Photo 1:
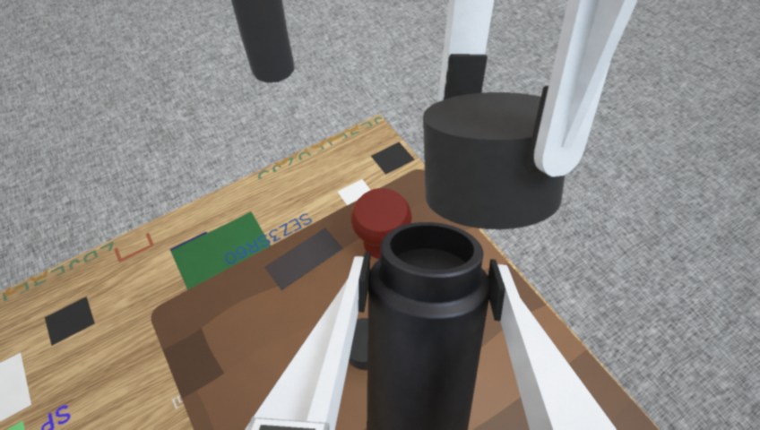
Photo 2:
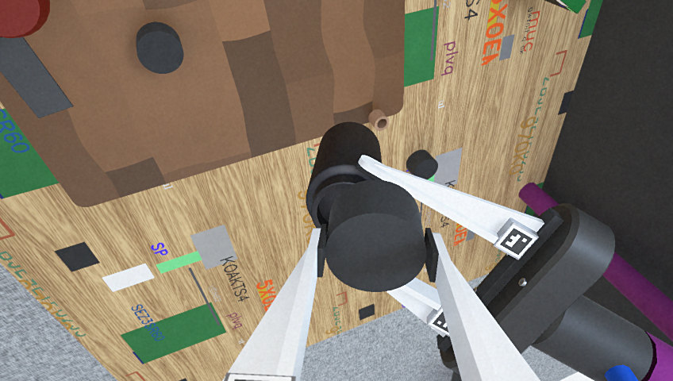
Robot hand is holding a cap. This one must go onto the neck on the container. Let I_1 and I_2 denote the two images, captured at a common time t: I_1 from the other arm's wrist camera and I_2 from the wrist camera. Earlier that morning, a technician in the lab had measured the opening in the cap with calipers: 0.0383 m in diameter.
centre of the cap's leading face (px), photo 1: (491, 195)
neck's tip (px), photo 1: (431, 245)
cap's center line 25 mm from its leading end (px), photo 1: (495, 119)
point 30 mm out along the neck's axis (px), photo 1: (438, 168)
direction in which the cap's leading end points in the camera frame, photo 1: [0.07, 0.86, 0.51]
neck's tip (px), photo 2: (344, 213)
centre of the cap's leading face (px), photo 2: (374, 218)
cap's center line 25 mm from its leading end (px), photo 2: (375, 251)
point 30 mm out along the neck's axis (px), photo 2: (342, 243)
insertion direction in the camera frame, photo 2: [0.05, -0.44, 0.90]
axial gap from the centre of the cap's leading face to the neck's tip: 24.9 mm
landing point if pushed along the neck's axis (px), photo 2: (373, 195)
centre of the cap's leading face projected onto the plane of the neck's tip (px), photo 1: (482, 260)

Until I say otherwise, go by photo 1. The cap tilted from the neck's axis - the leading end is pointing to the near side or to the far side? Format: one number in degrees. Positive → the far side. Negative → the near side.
3

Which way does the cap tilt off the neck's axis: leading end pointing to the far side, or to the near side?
far side

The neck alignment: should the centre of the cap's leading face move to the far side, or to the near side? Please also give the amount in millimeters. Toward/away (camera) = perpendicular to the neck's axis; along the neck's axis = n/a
far side, 5.5 mm

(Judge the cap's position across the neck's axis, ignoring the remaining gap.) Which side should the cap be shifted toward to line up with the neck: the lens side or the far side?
the far side

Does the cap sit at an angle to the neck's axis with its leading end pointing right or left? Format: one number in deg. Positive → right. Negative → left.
5

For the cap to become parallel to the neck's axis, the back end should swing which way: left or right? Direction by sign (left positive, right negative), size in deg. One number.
-5
